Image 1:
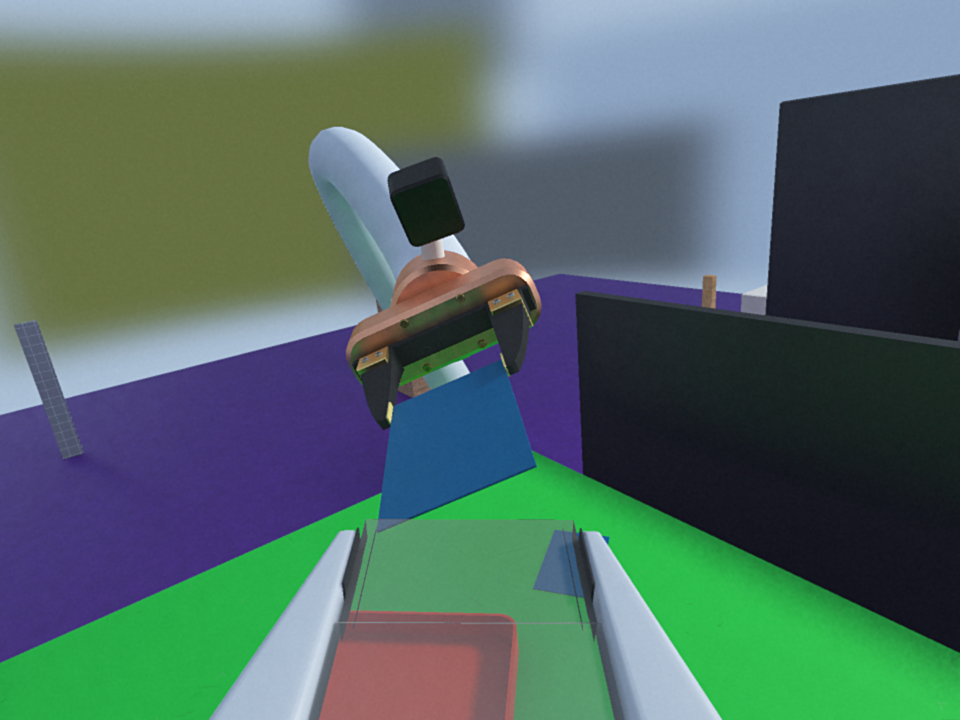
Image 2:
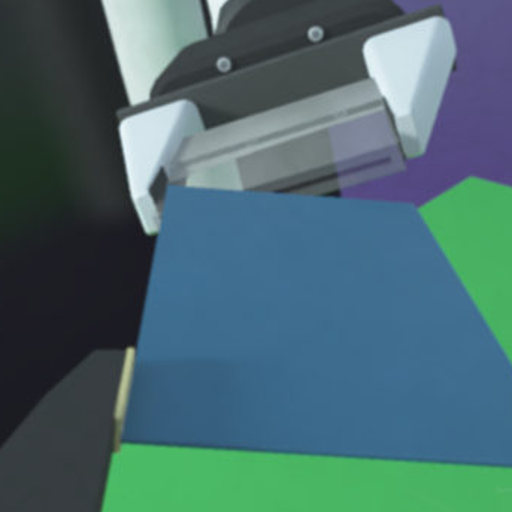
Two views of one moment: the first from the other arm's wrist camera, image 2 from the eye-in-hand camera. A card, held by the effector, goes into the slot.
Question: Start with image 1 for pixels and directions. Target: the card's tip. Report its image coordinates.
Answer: [455, 499]
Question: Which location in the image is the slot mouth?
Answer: [469, 528]
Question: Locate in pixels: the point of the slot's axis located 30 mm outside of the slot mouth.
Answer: [470, 466]
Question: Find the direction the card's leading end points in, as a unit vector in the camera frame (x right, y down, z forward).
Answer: [0.08, 0.38, -0.92]
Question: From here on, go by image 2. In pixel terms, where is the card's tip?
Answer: [291, 195]
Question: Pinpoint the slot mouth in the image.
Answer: [275, 193]
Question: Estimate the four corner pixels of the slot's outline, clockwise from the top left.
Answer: [169, 222], [386, 157], [388, 163], [171, 227]
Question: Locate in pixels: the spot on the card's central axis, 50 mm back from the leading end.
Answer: [316, 307]
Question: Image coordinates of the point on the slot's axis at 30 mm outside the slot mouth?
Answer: [271, 243]
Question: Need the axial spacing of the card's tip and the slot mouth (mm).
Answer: 10.4 mm
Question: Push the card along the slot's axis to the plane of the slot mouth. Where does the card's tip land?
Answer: [291, 180]
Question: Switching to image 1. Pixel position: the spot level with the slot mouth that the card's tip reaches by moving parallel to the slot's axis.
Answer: [454, 523]
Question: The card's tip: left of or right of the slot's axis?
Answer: Left
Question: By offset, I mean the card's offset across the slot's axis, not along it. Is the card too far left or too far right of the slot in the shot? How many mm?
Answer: Left, 4.5 mm
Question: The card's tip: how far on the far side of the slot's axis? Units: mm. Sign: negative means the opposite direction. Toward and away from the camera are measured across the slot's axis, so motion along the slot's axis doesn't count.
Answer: -1.7
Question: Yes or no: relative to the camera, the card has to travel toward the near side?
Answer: No
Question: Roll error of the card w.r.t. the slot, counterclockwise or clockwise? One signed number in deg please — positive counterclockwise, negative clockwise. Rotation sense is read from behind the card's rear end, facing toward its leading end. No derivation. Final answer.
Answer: -24
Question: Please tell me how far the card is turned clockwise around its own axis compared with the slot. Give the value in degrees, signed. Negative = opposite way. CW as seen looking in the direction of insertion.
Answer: 24
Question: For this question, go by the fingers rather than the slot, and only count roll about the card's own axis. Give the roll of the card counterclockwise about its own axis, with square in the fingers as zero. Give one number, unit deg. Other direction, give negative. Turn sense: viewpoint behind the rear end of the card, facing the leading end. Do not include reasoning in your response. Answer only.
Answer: 0
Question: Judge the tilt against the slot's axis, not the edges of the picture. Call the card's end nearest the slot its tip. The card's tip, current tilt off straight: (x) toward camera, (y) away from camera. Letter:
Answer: x
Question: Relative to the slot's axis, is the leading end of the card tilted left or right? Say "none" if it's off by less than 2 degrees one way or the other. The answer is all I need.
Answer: Right
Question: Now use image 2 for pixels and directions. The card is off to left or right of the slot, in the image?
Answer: Right
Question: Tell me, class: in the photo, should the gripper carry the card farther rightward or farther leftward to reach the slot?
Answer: It should carry it farther leftward.
